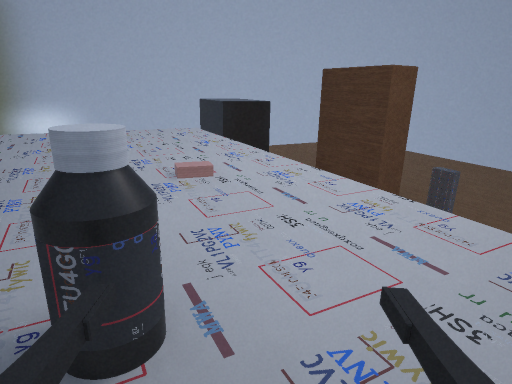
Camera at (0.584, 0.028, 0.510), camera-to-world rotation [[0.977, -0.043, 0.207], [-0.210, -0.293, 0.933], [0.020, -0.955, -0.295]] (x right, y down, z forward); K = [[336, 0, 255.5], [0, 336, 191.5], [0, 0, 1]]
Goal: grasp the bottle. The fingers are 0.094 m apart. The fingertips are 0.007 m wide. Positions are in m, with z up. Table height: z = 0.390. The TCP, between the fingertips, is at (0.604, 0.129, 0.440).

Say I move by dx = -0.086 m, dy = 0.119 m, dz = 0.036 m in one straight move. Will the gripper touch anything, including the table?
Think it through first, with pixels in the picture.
Path of the gripper's tip: (249, 293) to (71, 143)
Height above the table: 0.050 m to 0.085 m
After 0.015 m, a finger hits the bottle at (77, 261).
Answer: Yes.

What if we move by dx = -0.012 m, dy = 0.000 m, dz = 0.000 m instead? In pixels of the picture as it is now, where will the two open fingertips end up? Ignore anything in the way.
(81, 295) and (350, 298)

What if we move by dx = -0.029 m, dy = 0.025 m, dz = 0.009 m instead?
(48, 243) and (285, 246)
